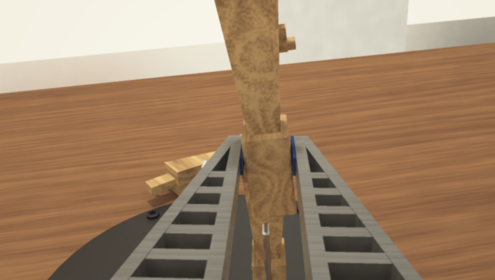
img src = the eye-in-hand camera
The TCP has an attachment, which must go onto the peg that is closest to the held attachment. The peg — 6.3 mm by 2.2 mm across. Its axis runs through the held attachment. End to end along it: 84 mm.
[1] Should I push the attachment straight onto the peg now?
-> Not yet. Tilt the attachment's upper end 4.2° right, pivoting on its lower end. Move the attachment 0.0030 m left. Then guide it straight on.
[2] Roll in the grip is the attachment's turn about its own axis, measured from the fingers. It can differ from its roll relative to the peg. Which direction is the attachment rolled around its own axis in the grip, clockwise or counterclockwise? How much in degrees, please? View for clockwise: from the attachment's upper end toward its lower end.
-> 0.0°
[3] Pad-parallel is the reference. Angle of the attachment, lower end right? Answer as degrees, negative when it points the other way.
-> 7.1
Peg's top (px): (265, 227)
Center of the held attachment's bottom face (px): (274, 201)
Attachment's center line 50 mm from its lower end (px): (252, 33)
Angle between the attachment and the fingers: 89.5°
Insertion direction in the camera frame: [0.06, 0.91, 0.41]
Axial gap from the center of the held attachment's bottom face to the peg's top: 0.0096 m
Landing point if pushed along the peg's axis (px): (275, 227)
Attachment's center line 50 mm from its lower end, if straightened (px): (267, 31)
